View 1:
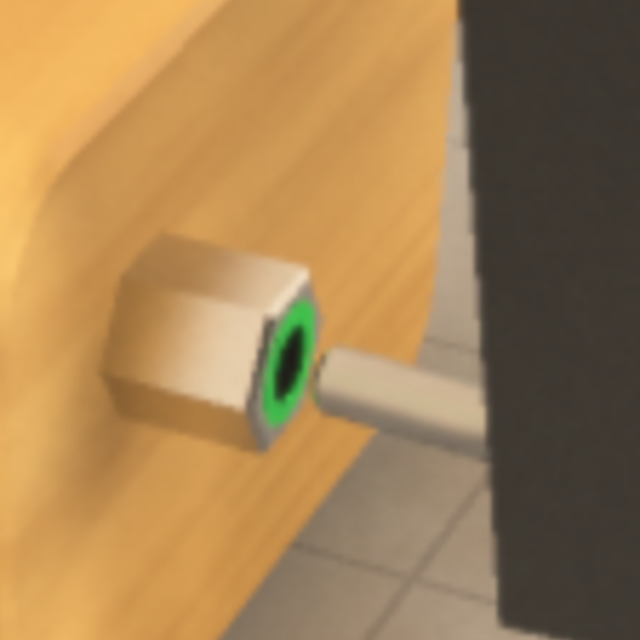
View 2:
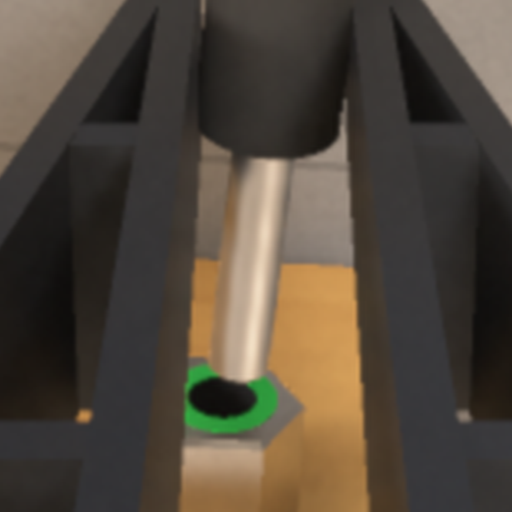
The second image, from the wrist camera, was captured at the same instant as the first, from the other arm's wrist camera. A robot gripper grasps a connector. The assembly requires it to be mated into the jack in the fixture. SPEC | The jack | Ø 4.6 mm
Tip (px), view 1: (321, 376)
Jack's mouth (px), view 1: (289, 363)
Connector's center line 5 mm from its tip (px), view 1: (401, 399)
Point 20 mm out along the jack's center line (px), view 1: (618, 448)
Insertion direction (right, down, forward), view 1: [-0.90, -0.31, 0.31]
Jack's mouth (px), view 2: (222, 397)
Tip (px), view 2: (237, 370)
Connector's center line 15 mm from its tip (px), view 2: (261, 165)
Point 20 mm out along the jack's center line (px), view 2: (236, 124)
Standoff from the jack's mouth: 2 mm
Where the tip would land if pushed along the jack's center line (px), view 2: (236, 401)
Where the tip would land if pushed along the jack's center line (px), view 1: (283, 366)
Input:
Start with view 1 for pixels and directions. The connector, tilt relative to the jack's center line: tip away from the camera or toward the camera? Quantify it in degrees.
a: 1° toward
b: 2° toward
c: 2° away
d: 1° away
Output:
c
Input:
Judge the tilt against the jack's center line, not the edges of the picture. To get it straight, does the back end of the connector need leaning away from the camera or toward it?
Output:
Away from the camera
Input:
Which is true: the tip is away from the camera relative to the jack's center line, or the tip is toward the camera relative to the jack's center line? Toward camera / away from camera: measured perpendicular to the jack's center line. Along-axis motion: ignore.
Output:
Toward
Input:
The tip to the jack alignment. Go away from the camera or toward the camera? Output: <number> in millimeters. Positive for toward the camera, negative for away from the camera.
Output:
-1
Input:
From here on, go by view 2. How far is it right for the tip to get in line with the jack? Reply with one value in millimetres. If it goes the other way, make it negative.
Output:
-1
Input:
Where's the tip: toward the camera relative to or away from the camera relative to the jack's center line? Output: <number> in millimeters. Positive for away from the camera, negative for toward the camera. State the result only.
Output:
0
